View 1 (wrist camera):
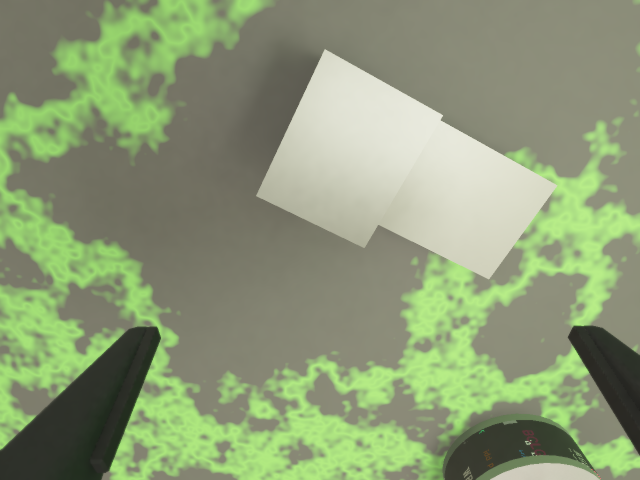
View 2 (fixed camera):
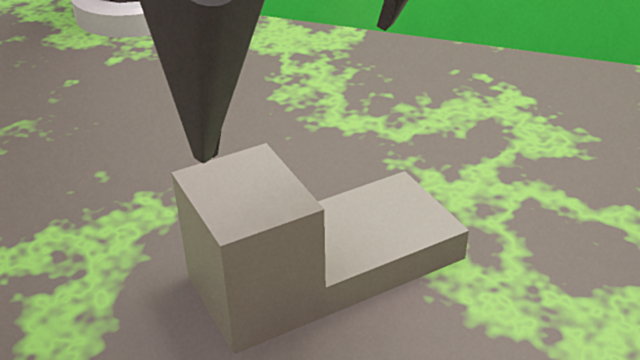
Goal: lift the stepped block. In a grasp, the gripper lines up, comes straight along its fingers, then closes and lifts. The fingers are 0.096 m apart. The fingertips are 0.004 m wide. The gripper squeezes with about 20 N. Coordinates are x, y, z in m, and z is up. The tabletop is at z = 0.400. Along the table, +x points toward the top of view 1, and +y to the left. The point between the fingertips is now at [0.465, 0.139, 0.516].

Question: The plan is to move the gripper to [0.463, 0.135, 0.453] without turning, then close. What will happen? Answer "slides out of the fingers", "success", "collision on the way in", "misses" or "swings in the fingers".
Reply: slides out of the fingers
